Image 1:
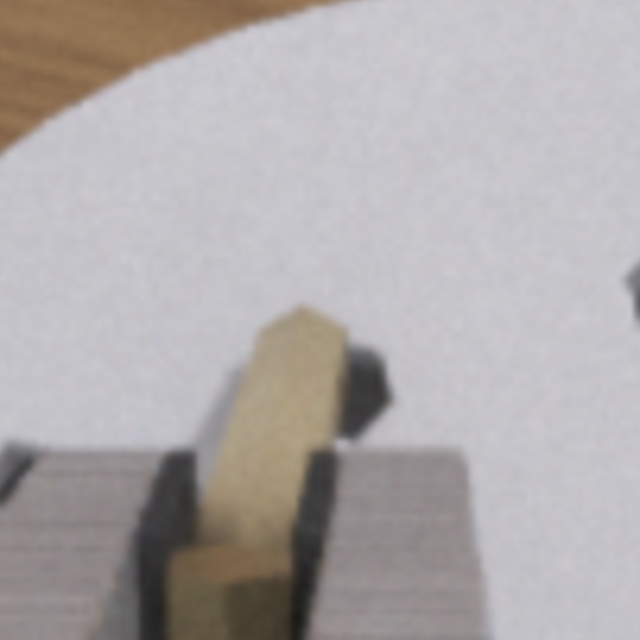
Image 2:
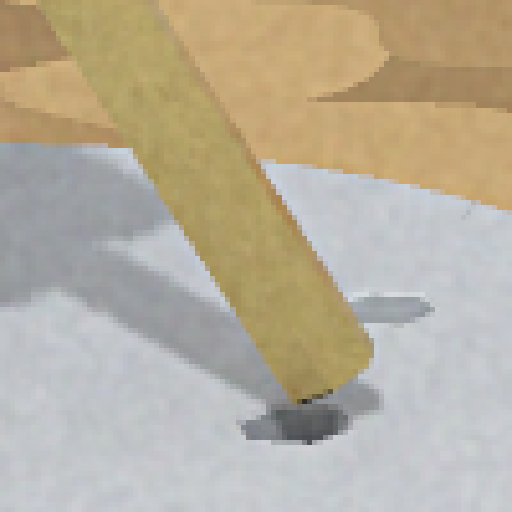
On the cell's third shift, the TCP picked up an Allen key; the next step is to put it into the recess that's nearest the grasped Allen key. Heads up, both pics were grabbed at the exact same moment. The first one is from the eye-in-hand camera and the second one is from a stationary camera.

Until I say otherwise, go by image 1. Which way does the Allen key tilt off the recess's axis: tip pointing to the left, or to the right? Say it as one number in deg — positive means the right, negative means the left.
-9
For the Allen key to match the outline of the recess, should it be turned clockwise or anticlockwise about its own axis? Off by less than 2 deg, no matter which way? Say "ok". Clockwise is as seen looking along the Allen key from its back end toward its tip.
Anticlockwise
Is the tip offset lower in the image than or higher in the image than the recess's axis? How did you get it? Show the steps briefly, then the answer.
Tip at (304, 350), recess at (340, 390)
Gap along the axis ≈ 3.1 mm
Pushed straight in, it lands at (313, 361)
Its miss has a component of 30.9 px toward the top of the picture
Scale that way ≈ 12.04 px/mm
Offset = 30.9 / 12.04 = 2.6 mm
So: Higher
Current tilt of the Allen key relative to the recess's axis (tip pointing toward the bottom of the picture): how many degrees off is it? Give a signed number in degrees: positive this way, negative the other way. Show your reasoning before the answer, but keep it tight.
Tip at (304, 350)
50 mm back along its center line: (257, 532)
If it were straight, that would be at (106, 130)
The difference has a component of 377.4 px toward the bottom of the picture
At about 15.2 px/mm, that's 377.4 / 15.2 = 24.8 mm
Its back end leans asin(24.8 / 50) = 30° that way, so its tip points toward the top of the picture
So: -30
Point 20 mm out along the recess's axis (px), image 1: (275, 318)
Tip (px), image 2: (337, 380)
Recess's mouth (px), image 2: (293, 422)
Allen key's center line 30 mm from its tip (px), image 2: (120, 38)
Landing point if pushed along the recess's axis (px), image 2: (338, 419)
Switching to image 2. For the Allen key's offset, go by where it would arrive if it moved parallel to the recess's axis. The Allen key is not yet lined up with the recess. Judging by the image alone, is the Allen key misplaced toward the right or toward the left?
Toward the right
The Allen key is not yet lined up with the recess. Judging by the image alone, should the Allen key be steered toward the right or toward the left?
Toward the left
